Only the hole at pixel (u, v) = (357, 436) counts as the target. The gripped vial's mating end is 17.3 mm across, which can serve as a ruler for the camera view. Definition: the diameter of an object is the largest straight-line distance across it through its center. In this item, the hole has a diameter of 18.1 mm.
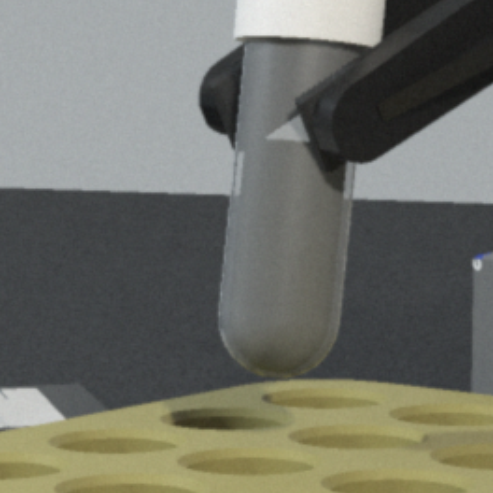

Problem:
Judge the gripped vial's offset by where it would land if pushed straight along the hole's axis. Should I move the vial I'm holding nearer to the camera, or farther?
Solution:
I should move it farther.
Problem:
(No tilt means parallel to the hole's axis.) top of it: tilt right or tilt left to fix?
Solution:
left
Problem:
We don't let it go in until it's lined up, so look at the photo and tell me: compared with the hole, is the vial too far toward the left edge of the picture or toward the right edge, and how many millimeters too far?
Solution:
Toward the left edge, 12.2 mm
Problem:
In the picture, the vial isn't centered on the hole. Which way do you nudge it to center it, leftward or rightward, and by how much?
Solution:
Rightward, 12.2 mm
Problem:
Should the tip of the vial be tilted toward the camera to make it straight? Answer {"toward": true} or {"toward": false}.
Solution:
{"toward": false}
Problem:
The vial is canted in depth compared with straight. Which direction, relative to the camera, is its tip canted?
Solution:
Toward the camera
